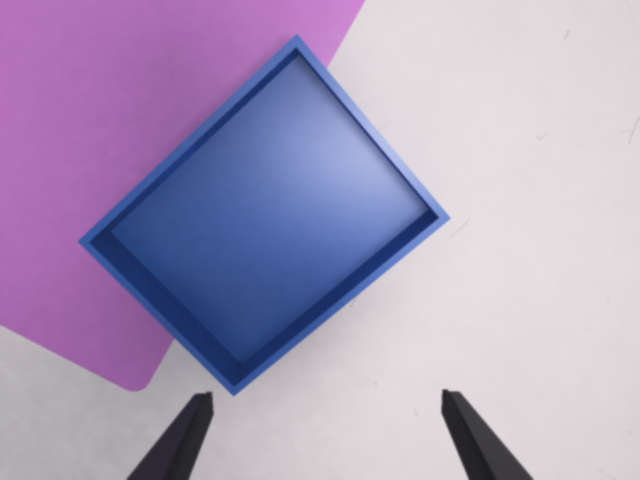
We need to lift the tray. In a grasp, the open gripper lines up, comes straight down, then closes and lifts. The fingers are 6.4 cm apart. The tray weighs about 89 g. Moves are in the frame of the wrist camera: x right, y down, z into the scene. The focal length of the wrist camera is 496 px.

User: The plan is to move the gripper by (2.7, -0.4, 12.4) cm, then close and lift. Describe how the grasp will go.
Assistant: A finger hits the tray on the way in.

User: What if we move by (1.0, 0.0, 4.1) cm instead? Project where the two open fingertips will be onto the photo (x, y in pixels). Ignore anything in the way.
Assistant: (265, 366) and (441, 364)

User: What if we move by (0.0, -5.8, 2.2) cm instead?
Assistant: (227, 202) and (424, 199)

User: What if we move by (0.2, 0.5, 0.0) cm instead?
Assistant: (221, 420) and (449, 418)

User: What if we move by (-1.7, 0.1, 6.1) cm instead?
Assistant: (204, 356) and (362, 355)
